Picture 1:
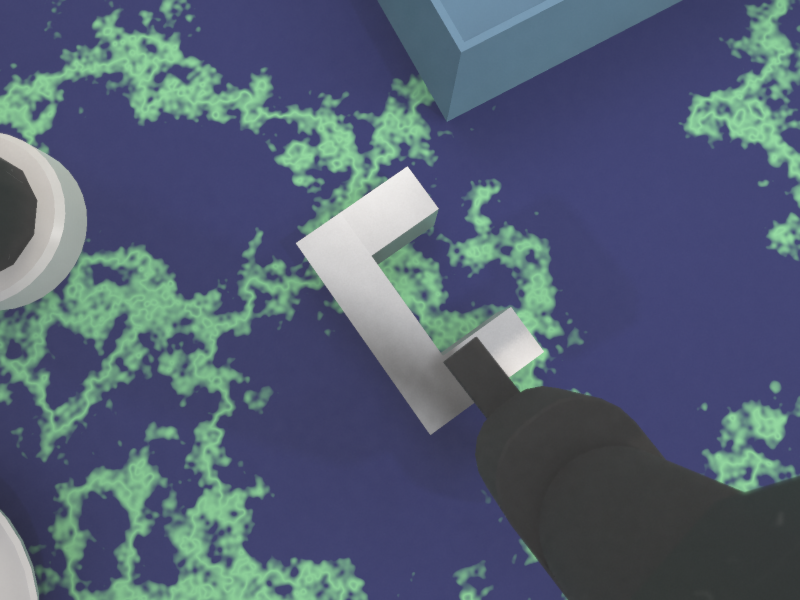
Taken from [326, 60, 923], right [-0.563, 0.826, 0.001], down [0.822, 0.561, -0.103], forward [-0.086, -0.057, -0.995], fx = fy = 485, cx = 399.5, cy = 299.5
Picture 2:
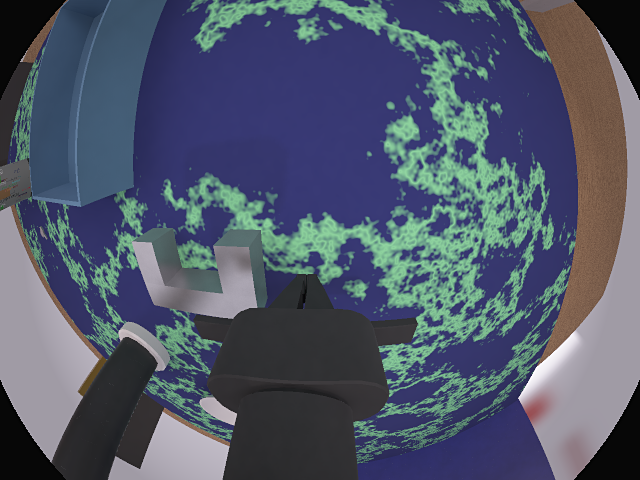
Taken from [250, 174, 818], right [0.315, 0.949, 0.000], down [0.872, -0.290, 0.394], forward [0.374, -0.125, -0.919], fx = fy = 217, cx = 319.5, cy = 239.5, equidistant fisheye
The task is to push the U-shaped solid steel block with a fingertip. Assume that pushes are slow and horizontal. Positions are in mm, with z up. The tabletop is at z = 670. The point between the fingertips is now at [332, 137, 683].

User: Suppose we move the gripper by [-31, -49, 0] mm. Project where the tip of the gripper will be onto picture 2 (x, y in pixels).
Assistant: [233, 261]

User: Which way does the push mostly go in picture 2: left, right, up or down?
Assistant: left

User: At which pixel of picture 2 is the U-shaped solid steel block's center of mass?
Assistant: [199, 278]

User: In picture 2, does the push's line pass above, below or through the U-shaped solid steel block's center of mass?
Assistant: Above it

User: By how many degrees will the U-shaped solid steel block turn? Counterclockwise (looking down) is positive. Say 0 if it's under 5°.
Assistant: 9

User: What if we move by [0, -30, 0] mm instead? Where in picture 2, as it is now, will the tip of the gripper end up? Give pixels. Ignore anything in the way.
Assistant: [271, 288]

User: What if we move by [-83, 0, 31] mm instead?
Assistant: [247, 175]

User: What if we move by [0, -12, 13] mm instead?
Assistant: [290, 293]

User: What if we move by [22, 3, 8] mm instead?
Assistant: [320, 306]

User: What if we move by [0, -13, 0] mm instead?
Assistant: [291, 282]
